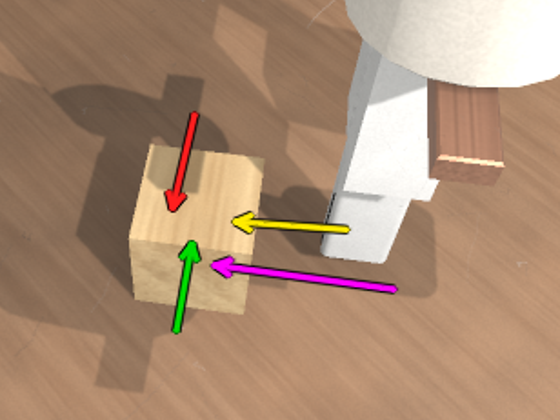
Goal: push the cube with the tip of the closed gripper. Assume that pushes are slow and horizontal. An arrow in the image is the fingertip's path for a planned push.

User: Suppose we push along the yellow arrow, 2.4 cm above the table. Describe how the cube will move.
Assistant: It slides along with almost no turn.
